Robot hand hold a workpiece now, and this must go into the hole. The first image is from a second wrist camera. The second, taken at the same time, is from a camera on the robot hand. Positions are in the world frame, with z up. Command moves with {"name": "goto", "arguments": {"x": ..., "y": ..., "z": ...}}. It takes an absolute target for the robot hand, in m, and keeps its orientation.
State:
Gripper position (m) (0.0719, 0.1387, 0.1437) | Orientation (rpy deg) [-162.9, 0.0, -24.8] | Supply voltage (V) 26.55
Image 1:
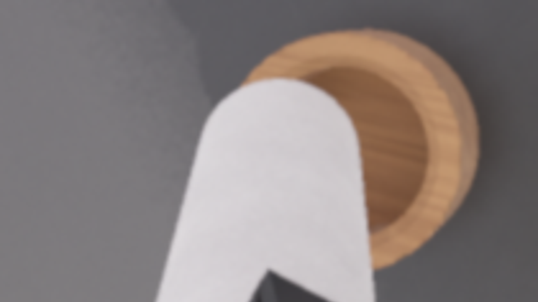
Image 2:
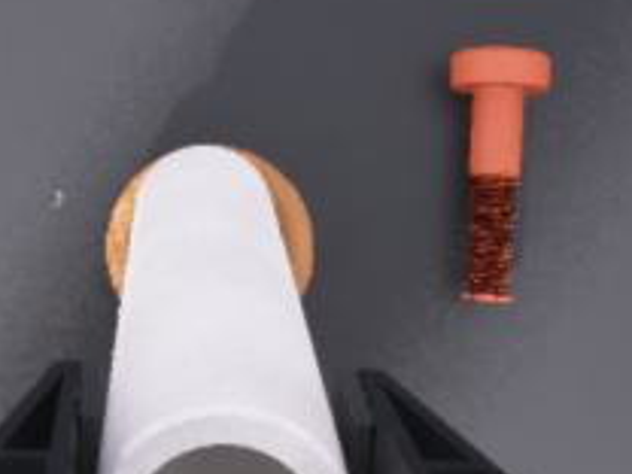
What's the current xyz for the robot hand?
(0.0719, 0.1387, 0.1437)
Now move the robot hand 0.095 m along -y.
{"name": "goto", "arguments": {"x": 0.0719, "y": 0.0437, "z": 0.1437}}
